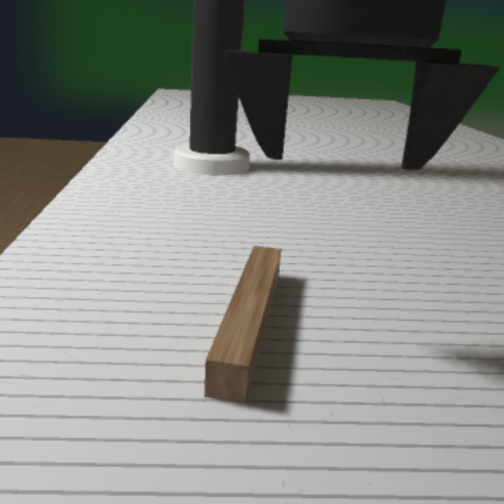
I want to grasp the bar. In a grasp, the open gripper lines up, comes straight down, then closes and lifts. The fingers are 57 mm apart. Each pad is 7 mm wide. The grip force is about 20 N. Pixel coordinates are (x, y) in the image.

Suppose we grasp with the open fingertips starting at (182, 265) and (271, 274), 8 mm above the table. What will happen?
A finger hits the bar on the way in.
